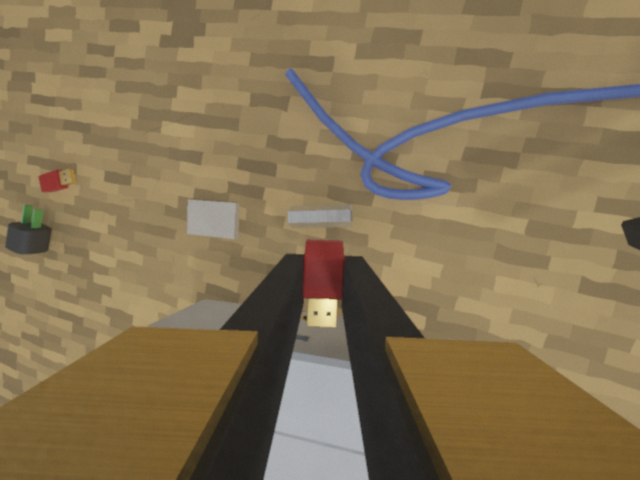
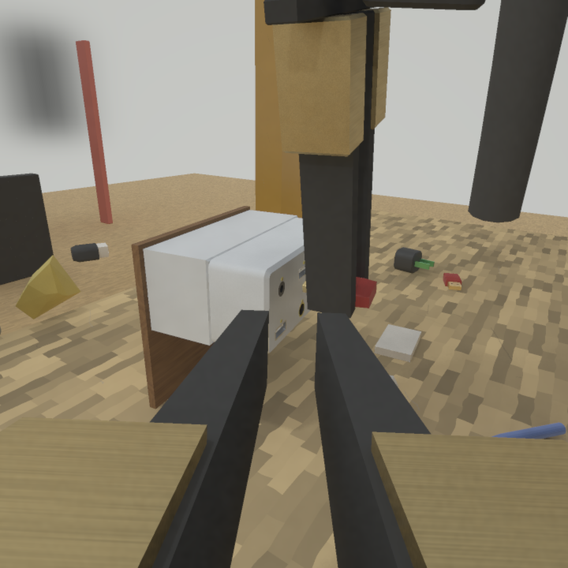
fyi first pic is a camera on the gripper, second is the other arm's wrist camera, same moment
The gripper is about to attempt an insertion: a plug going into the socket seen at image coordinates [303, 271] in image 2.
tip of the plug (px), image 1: (321, 324)
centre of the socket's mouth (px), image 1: (294, 337)
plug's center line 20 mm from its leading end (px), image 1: (323, 277)
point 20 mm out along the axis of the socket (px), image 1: (295, 291)
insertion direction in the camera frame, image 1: [-0.03, 0.99, 0.10]
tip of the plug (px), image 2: (306, 282)
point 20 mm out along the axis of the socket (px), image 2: (337, 277)
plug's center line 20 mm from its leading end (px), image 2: (343, 289)
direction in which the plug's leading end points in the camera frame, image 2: [-0.91, -0.17, 0.38]
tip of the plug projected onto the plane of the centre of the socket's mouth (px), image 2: (295, 280)
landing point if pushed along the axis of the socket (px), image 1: (321, 339)
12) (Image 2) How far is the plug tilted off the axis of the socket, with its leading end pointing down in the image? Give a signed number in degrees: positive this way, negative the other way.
0.0
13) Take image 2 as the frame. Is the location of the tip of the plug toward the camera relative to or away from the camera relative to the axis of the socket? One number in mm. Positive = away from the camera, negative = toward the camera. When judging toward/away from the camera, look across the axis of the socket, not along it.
-10.1
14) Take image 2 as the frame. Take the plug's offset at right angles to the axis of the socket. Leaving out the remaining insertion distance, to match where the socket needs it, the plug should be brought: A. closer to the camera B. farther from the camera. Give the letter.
B
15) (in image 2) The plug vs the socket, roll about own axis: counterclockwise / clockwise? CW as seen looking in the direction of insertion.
counterclockwise
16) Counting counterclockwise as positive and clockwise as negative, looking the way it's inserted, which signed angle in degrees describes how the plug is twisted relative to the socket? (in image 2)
13.4°
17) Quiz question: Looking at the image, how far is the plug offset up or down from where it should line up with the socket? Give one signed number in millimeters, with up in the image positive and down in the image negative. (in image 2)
-5.6 mm
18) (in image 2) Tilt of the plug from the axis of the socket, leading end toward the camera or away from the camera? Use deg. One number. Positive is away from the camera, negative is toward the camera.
0.0
